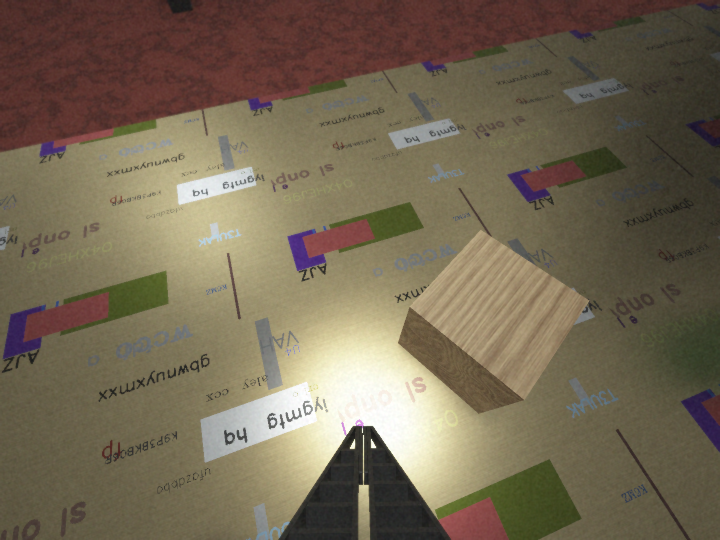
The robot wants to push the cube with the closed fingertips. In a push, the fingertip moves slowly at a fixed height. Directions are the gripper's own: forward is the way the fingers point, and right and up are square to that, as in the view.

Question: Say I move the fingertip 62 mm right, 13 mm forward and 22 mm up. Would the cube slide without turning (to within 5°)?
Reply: No.
